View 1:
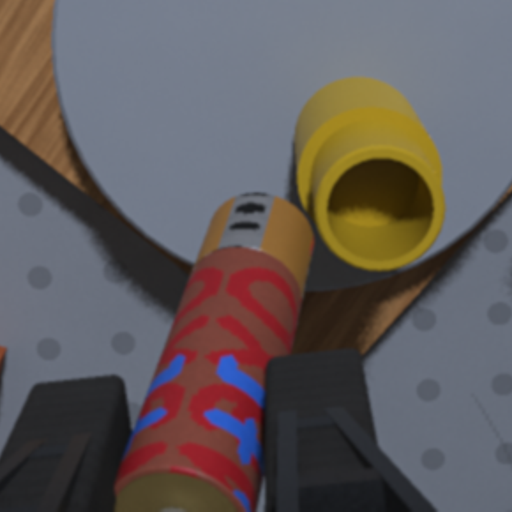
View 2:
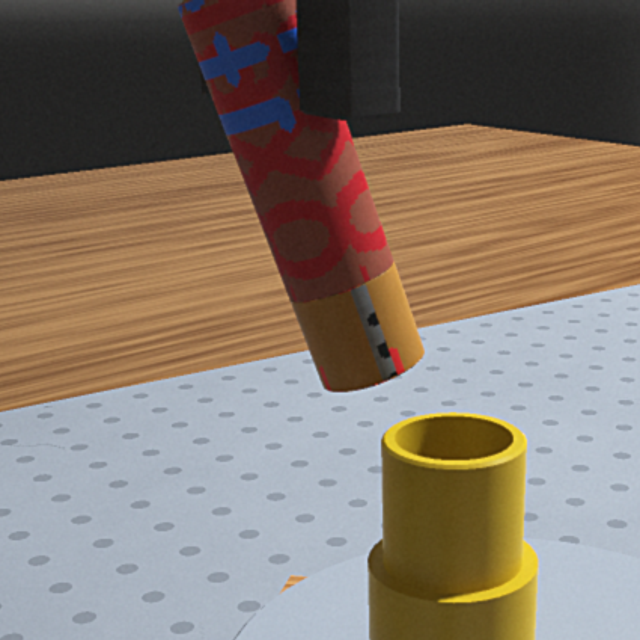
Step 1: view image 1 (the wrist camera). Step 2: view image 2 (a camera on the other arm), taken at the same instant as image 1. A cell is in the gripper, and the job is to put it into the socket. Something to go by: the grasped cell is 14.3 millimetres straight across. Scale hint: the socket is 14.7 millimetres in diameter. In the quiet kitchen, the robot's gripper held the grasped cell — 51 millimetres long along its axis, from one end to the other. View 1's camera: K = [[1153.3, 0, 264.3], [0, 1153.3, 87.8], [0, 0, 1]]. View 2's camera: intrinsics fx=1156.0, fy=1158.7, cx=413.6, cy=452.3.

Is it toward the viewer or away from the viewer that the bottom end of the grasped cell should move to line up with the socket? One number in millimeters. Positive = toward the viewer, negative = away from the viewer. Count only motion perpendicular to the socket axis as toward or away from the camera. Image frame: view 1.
+0.1
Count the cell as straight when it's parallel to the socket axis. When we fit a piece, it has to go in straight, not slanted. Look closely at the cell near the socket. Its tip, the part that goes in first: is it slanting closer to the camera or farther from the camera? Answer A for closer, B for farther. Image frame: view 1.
A
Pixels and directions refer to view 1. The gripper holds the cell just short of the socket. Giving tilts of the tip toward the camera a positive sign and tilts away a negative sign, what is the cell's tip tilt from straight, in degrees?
+14.5°
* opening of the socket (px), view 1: (380, 209)
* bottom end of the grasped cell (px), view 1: (261, 236)
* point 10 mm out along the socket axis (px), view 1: (387, 231)
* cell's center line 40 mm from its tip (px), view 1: (199, 450)
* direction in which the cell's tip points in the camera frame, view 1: [0.16, -0.44, 0.88]
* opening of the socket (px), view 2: (454, 437)
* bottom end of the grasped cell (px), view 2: (374, 370)
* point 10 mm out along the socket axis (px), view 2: (454, 359)
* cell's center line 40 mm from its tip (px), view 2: (264, 68)
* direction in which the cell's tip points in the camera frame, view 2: [0.32, 0.88, 0.37]
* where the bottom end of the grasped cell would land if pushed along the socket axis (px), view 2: (375, 400)
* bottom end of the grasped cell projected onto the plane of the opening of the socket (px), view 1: (261, 227)
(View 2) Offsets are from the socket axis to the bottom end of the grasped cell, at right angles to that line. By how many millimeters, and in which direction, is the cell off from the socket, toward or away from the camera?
13.1 mm away from the camera
